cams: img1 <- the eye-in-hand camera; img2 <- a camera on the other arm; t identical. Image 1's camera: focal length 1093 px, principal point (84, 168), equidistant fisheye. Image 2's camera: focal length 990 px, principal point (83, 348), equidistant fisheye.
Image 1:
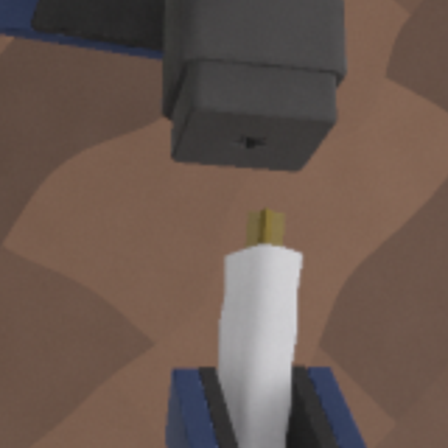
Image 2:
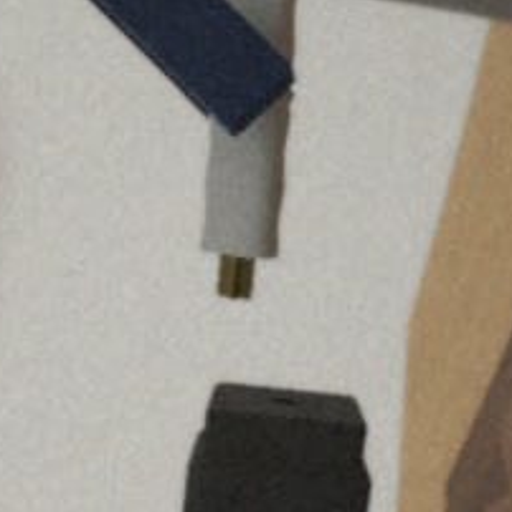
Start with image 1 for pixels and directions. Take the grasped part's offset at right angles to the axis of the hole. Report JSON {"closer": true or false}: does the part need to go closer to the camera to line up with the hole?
{"closer": false}
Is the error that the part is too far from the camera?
No
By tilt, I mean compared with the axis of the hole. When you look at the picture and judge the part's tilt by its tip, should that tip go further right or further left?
The tip should go further left.
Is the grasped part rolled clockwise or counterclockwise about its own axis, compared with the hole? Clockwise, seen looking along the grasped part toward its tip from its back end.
Clockwise
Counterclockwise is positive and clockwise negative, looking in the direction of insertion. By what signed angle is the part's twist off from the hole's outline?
-24.0°
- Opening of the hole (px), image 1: (250, 143)
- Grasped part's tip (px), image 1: (266, 213)
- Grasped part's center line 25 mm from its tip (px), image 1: (249, 419)
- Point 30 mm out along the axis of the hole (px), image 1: (247, 369)
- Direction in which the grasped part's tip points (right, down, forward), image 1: [0.12, -0.93, 0.35]
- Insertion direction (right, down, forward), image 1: [0.06, -0.93, 0.35]
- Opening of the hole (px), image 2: (286, 401)
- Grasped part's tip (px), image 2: (234, 297)
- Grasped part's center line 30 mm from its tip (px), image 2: (254, 53)
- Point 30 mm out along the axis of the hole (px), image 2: (310, 159)
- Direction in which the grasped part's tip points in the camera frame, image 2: [-0.06, 0.97, 0.22]
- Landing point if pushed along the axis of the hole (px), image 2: (225, 394)
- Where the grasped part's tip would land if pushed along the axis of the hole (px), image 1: (266, 120)
